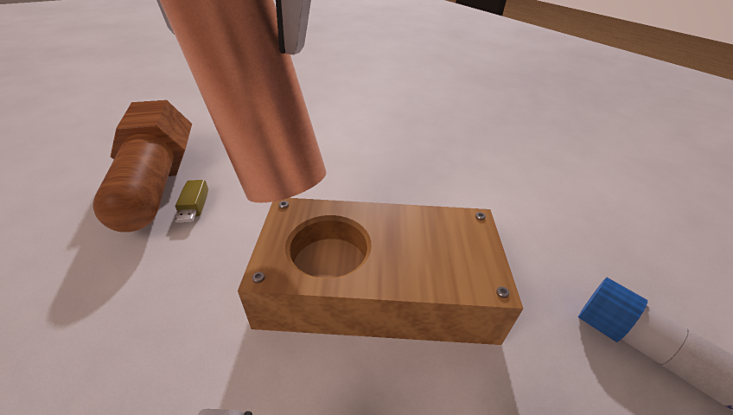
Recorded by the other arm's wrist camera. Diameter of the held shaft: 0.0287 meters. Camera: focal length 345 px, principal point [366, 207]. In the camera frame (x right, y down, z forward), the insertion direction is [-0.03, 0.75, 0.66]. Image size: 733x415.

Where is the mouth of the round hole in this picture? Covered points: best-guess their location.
[328, 244]
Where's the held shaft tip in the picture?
[286, 182]
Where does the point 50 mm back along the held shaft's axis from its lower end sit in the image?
[228, 24]
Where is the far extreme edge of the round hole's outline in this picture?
[324, 218]
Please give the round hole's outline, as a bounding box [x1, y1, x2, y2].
[289, 217, 367, 275]
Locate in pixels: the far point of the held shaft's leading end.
[289, 168]
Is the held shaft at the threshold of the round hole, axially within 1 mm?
no
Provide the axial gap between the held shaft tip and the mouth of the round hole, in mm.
23.0 mm
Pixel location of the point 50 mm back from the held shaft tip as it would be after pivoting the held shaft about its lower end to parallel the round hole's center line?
[263, 24]
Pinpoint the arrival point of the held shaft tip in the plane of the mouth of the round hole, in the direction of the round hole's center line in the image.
[293, 229]
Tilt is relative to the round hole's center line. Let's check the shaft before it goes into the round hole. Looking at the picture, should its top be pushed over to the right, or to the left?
Right
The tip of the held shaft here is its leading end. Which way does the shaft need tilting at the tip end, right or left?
Left
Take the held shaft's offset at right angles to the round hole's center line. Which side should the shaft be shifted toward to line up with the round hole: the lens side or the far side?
the lens side
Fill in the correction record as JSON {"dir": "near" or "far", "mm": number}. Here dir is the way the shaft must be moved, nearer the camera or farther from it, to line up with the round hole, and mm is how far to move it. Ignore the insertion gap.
{"dir": "near", "mm": 10.0}
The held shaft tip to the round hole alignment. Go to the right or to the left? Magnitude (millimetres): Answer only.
right, 12.6 mm
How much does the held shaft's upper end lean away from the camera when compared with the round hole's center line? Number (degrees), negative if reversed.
16.4
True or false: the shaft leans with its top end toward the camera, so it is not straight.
False
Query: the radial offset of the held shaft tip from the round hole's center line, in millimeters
16.1 mm
